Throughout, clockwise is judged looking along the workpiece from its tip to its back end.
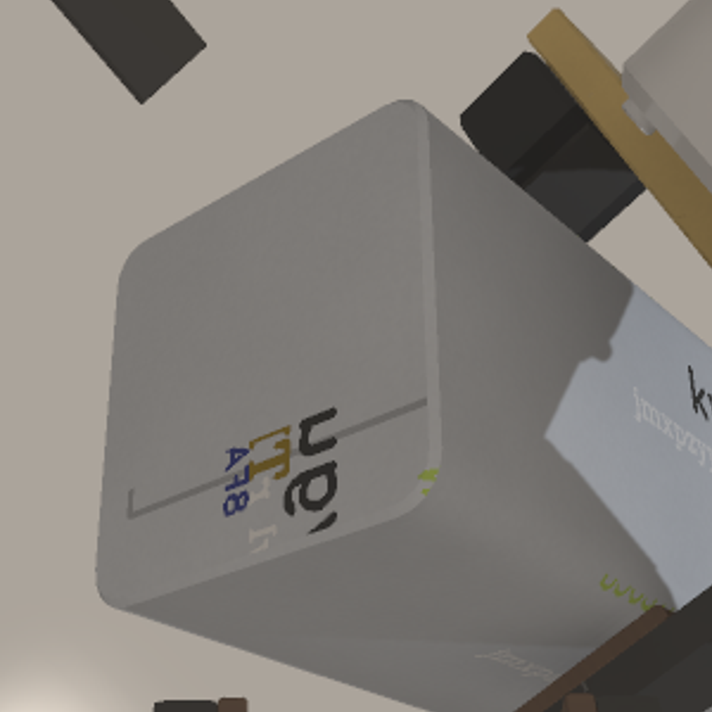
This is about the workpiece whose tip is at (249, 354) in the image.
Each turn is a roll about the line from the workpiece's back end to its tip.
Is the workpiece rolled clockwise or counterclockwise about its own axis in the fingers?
Clockwise
